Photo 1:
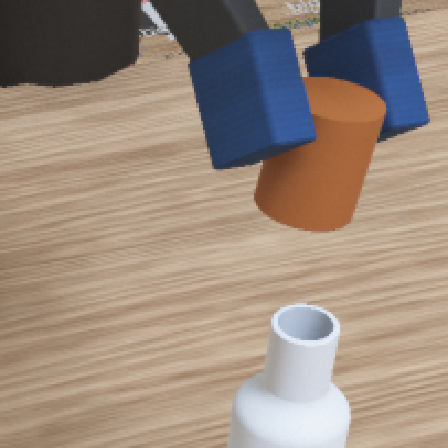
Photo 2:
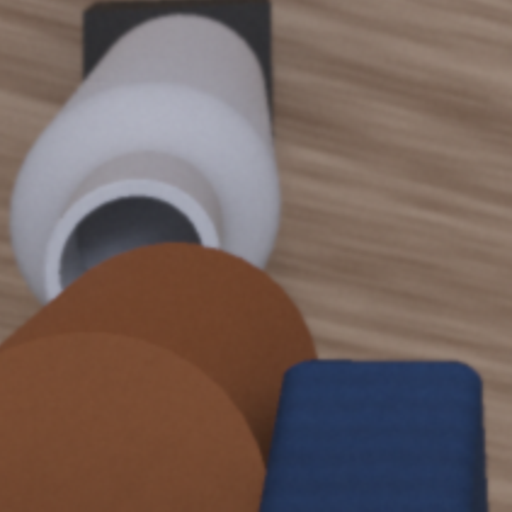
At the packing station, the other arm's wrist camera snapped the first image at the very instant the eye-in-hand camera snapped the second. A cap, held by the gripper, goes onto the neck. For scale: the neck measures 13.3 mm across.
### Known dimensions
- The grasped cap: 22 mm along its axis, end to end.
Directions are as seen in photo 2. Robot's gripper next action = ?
Tilt the cap's back end 9° to the right, pivoting on its leading end. Move the cap 4.0 mm to the left and 1.9 mm toward the top of the picture. Then push it straight on.
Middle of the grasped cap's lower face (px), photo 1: (302,207)
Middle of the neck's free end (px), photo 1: (305,323)
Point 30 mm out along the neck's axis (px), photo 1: (326,197)
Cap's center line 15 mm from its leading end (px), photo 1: (323,135)
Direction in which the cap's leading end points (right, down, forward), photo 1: [-0.09, 0.81, 0.58]
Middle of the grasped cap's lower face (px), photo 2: (171,392)
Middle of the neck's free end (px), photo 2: (132,266)
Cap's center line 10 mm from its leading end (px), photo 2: (135,444)
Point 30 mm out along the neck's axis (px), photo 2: (102,373)
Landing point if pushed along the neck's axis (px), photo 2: (184,287)
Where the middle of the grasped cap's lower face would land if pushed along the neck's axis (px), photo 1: (283,325)
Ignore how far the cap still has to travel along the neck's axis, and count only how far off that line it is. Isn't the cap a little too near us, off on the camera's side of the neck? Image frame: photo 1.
Yes
